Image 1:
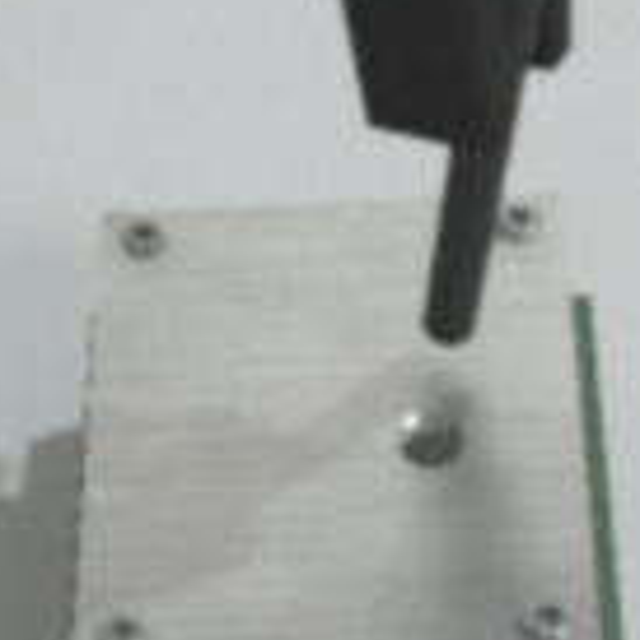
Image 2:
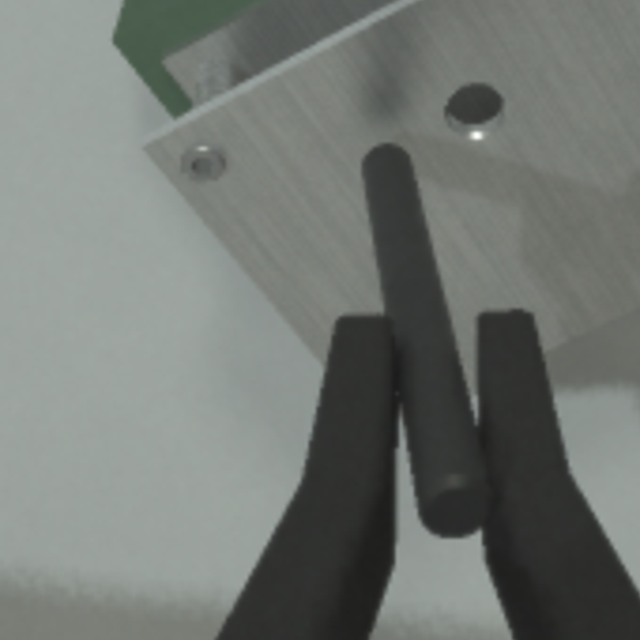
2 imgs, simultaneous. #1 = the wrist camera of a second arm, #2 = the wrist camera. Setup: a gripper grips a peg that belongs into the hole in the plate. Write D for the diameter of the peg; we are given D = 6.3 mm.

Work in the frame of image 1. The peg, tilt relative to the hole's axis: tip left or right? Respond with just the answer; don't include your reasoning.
Left
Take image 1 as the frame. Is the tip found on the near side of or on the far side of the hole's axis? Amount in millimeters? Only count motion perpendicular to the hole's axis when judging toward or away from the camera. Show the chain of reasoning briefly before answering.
Image 1: tip at x=448, y=327, hole at x=430, y=441
Image 2: tip at x=386, y=164, hole at x=476, y=110
Let g be the gap along the axis, d the offset away from image 1's camera, and s the offset to the right in image 1
s ≈ 2.3 mm
In image 1 it looks 13.0 mm out along the axis: 0.62 g + 0.79 d - 0.01 s = 13.0
In image 2 it looks -11.8 mm across the axis (right is positive): -0.93 d - 0.36 s = -11.8
Solving: g = 6.0 mm, d = 11.8 mm
Answer: 11.8 mm to the far side
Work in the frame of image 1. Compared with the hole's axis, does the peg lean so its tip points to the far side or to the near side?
Far side
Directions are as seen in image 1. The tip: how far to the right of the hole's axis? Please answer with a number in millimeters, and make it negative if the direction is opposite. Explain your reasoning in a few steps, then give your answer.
Tip at x=448, y=327, hole at x=430, y=441
Gap along the axis ≈ 6.1 mm
Pushed straight in, it lands at x=448, y=361
Its miss has a component of 19.7 px right
Scale that way ≈ 8.71 px/mm
Offset = 19.7 / 8.71 = 2.3 mm
Answer: 2.3
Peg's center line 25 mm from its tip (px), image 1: x=471, y=195
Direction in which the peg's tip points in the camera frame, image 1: [-0.05, 0.44, 0.90]
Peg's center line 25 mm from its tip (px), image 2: x=405, y=260
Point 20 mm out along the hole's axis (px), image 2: x=489, y=202
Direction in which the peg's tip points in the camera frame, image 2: [-0.14, -0.37, 0.92]
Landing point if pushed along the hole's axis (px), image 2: x=385, y=138
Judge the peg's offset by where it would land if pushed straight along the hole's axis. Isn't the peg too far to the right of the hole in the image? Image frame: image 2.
No
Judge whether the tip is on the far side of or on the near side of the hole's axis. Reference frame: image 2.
Far side
